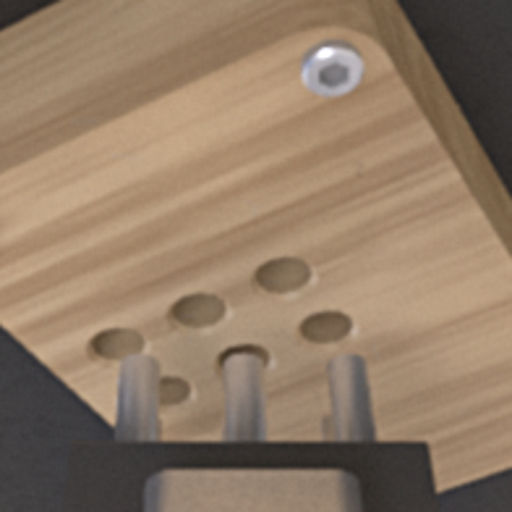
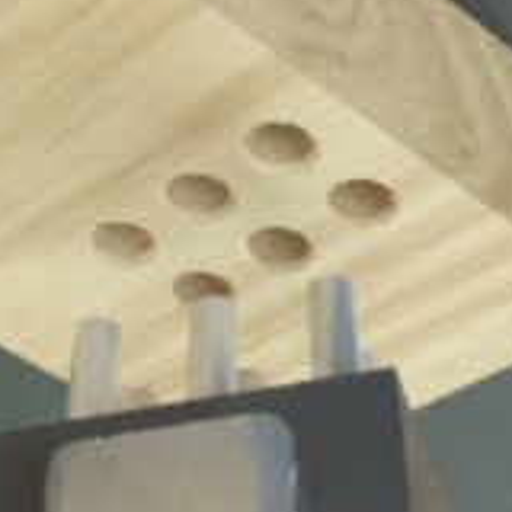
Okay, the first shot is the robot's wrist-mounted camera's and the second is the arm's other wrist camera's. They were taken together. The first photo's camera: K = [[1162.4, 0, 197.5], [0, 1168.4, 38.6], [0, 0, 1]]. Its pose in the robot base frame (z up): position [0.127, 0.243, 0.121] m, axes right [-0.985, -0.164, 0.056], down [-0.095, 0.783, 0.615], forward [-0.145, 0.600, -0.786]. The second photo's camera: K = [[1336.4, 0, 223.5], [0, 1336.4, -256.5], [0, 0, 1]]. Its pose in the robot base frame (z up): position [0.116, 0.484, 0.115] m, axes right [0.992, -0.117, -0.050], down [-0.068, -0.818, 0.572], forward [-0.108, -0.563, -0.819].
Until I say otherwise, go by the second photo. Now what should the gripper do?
Tilt the gripped connector's tail end 2° to the left and 4° away from the viewer, pivoting on its leading end. Turn it 30° anticlockwise, as seen from its tail end. Shift the gripped connector 4.3 mm toward the viewer. Then slide it straight in.
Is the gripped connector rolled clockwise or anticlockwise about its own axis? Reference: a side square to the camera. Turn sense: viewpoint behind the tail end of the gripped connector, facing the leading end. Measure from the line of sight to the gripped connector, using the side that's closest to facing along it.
anticlockwise
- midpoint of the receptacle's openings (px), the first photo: [222, 340]
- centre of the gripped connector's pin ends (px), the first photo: [242, 394]
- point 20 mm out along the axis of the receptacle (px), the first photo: [235, 483]
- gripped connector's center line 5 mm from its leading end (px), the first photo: [243, 433]
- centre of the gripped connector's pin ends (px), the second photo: [230, 347]
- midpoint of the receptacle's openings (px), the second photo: [237, 225]
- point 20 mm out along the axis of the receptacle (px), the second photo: [228, 410]
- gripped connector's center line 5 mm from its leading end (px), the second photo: [229, 393]
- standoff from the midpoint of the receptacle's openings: 11.1 mm
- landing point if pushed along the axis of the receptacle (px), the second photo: [234, 250]
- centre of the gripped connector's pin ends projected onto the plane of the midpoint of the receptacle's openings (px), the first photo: [234, 319]
